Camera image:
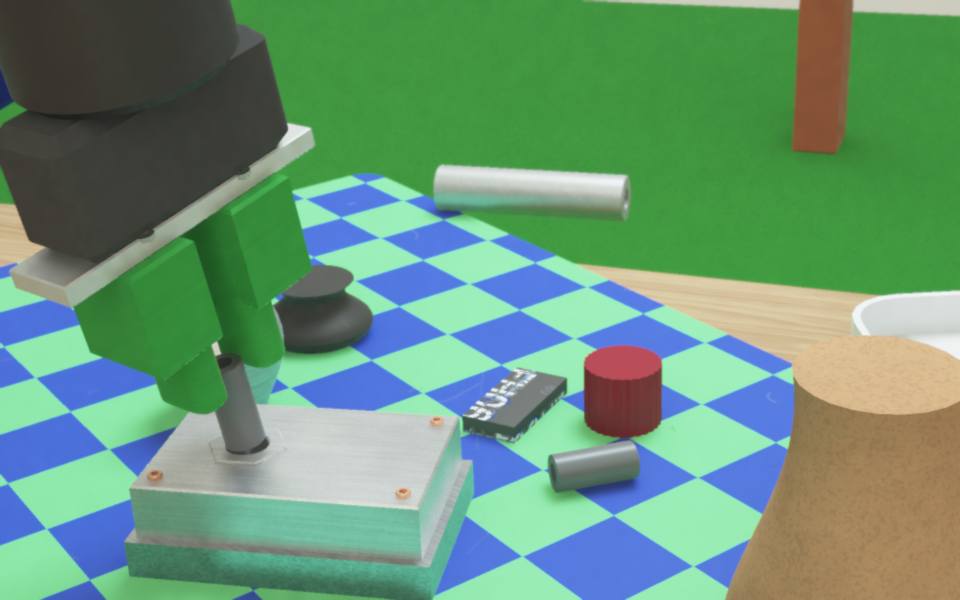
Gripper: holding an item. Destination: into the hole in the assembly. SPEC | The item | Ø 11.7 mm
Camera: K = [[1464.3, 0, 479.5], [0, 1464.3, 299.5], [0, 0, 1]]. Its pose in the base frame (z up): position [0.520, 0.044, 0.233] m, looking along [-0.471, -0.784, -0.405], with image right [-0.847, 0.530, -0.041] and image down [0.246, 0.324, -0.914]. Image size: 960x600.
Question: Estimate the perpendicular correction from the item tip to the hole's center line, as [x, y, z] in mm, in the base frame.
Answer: [-0.2, 0.7, 0.0]
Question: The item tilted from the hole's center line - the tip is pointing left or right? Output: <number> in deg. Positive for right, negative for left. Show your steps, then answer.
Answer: Tip at [245, 439]
20 mm back along its center line: [226, 380]
If it were straight, that would be at [238, 377]
The difference has a component of 11.6 px left
At about 3.63 px/mm, that's 11.6 / 3.63 = 3.2 mm
Its rear end leans asin(3.2 / 20) = 9° that way, so its tip points right
Answer: 9
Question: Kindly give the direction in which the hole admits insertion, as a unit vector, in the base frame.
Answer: [0.00, 0.00, -1.00]
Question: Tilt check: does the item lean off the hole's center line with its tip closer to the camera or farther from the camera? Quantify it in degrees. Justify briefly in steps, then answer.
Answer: If it were straight, the item would be seen about 62° from end-on
It's seen about 59° from end-on
Its rear end leans 62 - 59 = 3° closer to the camera, so its tip points farther from the camera
Answer: farther, 3°
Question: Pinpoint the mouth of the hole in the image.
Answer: [247, 443]
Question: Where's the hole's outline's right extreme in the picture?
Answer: [268, 440]
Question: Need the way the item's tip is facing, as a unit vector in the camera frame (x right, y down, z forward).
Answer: [0.19, 0.86, 0.47]
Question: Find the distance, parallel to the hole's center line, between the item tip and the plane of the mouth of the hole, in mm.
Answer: 1.1 mm
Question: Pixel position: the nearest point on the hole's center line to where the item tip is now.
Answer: [247, 440]
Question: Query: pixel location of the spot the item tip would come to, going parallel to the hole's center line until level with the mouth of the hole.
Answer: [245, 443]
